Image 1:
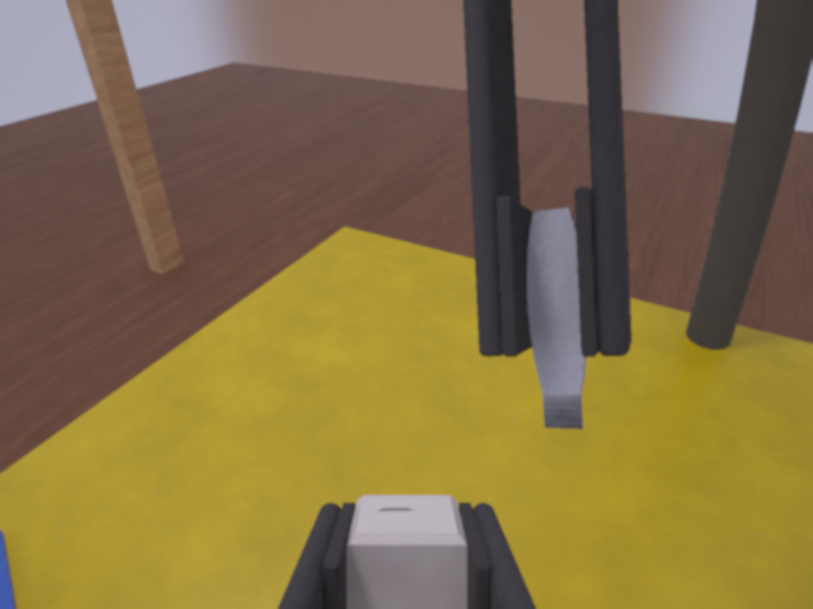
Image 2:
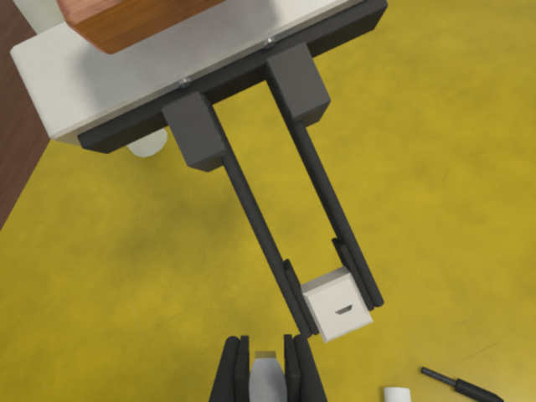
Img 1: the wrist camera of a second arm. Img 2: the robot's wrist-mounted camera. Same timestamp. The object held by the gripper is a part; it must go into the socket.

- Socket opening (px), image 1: (396, 509)
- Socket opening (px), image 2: (344, 310)
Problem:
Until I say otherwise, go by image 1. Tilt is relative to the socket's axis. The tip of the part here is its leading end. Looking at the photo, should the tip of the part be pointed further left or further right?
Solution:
It should be pointed further left.
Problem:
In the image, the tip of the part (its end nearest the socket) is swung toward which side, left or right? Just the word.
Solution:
right
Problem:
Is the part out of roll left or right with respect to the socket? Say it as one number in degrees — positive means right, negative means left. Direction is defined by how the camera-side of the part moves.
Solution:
-25
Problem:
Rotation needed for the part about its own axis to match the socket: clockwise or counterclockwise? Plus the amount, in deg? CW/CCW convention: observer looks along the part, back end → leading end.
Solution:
Counterclockwise, 25 degrees
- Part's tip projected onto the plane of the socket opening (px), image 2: (267, 335)
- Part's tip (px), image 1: (564, 427)
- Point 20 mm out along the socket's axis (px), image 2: (355, 329)
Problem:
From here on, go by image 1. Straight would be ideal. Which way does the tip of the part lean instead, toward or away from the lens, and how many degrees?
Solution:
Toward the lens, 2°
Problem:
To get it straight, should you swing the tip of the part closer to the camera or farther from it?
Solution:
farther
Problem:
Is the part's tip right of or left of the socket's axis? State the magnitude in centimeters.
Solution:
Right, 3.04 cm
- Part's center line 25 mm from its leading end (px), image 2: (267, 394)
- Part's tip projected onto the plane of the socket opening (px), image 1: (563, 516)
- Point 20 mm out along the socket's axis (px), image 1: (396, 403)
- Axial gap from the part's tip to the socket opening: 1.61 cm
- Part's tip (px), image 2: (265, 352)
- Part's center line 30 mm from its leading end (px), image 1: (554, 262)
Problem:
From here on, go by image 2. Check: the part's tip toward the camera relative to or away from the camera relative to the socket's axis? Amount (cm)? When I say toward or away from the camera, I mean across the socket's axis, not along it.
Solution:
Away, 0.37 cm
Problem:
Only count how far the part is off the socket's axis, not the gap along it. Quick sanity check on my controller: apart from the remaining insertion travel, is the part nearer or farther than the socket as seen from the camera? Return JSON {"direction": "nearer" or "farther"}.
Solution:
{"direction": "farther"}
